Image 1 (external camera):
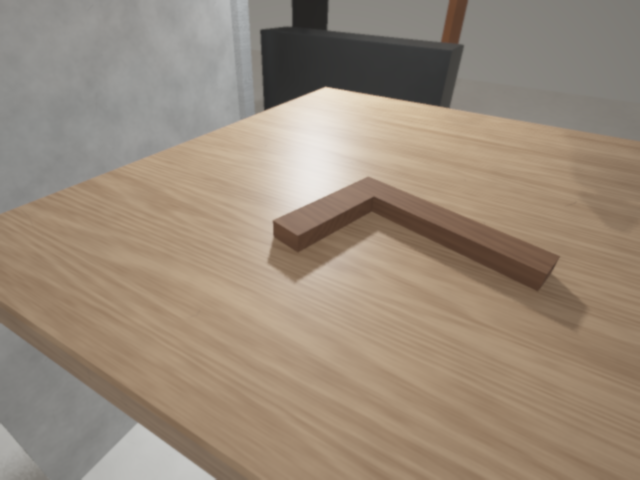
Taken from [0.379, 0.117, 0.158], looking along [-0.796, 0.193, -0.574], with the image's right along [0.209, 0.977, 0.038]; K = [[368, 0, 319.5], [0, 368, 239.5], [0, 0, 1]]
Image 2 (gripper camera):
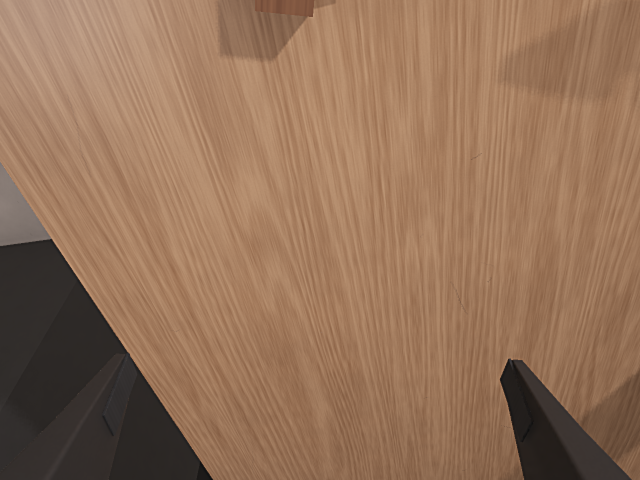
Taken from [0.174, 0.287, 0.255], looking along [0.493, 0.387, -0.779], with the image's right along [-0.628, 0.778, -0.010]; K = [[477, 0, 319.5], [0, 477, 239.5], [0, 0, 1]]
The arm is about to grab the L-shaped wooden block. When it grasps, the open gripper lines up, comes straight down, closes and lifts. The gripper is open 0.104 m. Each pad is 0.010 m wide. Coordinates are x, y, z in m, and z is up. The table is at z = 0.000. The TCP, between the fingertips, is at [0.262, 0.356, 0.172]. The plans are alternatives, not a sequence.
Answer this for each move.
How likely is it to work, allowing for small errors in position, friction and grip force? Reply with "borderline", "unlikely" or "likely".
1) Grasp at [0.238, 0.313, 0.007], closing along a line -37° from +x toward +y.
unlikely
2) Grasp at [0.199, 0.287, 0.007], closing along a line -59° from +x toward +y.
likely
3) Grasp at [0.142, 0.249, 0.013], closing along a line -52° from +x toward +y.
borderline
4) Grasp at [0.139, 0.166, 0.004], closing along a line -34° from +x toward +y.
unlikely
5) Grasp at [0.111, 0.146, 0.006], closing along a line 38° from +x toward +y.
unlikely
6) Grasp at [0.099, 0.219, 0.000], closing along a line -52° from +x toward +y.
unlikely
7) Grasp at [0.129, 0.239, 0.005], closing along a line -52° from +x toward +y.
likely
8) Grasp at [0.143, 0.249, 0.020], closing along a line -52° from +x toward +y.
unlikely
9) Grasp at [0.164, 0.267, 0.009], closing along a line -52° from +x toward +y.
likely
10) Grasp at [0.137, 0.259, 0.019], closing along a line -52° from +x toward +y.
unlikely
